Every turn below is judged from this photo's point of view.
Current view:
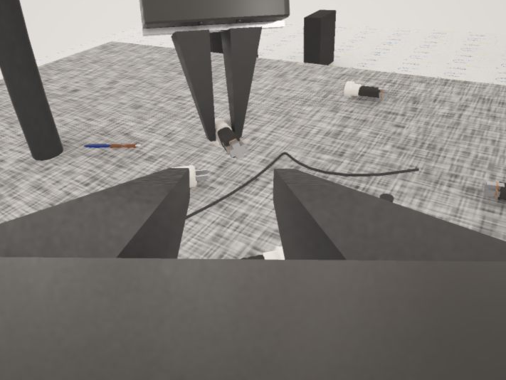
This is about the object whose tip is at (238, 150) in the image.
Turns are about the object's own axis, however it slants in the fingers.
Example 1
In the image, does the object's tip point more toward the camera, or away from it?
Toward
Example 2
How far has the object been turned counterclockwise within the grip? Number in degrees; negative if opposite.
+18
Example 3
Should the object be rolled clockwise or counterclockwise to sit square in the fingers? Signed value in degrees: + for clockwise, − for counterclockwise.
+18
